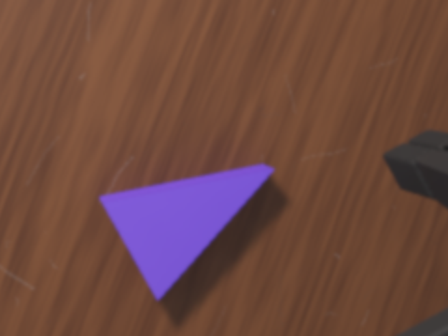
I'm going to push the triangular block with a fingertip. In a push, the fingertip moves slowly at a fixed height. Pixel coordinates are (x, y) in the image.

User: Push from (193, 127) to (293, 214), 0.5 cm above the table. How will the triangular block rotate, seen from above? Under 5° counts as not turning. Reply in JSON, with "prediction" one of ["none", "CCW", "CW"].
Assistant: {"prediction": "CW"}
